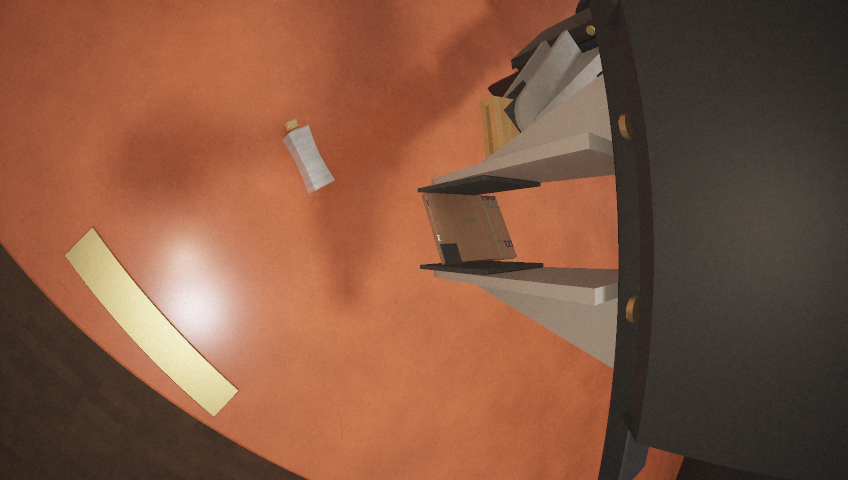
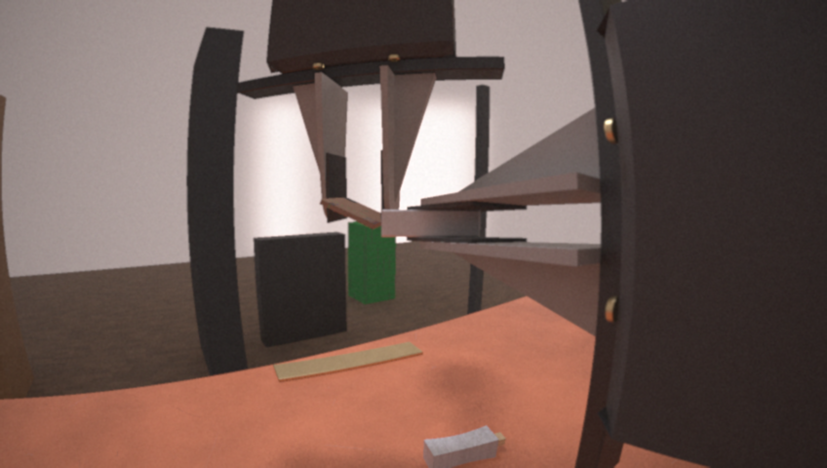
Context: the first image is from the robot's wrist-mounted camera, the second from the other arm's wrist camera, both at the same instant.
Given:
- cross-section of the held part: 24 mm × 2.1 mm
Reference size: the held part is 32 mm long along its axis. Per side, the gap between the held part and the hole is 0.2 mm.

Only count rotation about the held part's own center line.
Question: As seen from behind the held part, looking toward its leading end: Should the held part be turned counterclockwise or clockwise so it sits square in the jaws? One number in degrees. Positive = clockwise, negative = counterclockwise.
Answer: 24
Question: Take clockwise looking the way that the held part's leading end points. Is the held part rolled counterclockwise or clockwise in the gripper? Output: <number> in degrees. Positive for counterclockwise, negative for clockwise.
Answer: 24
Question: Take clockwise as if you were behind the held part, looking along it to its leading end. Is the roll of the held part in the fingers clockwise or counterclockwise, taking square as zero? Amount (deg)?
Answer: 24° counterclockwise
